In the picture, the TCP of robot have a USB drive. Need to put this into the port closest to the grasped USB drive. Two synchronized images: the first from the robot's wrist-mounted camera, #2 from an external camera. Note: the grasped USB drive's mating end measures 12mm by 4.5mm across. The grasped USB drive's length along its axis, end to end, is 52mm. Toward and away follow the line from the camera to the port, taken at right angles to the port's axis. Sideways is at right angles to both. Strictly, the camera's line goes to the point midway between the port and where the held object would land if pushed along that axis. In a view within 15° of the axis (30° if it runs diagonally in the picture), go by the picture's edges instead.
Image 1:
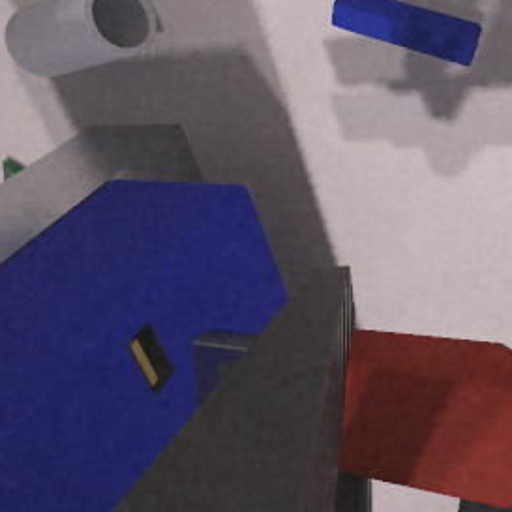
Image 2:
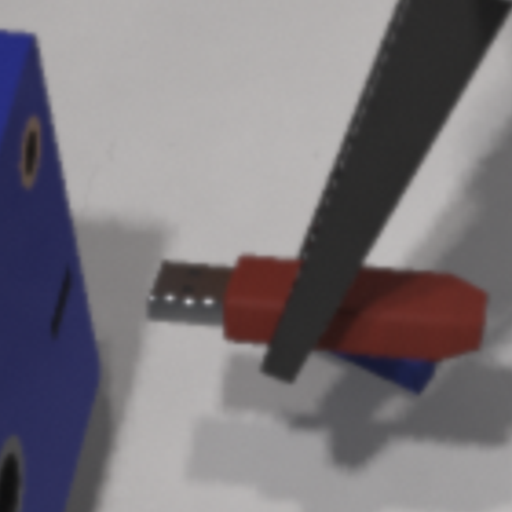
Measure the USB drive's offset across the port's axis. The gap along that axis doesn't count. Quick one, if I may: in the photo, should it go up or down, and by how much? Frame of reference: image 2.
Down, 4 mm

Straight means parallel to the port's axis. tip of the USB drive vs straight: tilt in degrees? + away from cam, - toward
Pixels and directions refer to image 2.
-3°

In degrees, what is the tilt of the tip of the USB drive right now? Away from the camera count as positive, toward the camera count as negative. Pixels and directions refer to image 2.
-3°
